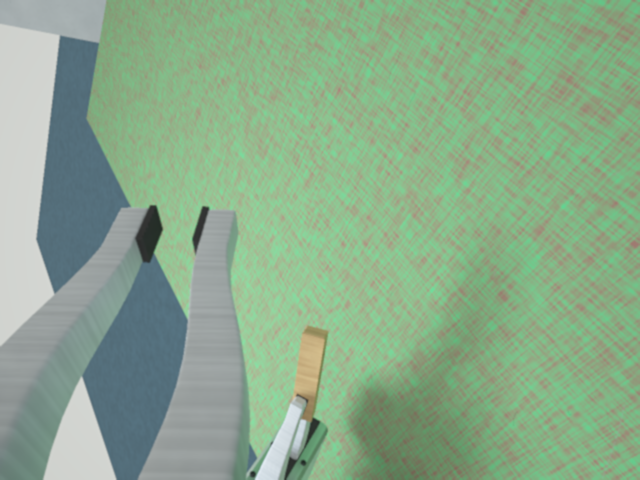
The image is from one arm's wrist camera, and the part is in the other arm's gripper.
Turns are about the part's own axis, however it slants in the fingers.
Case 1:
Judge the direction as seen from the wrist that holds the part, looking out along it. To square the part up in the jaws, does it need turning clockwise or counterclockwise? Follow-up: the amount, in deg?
Counterclockwise, 7.7°
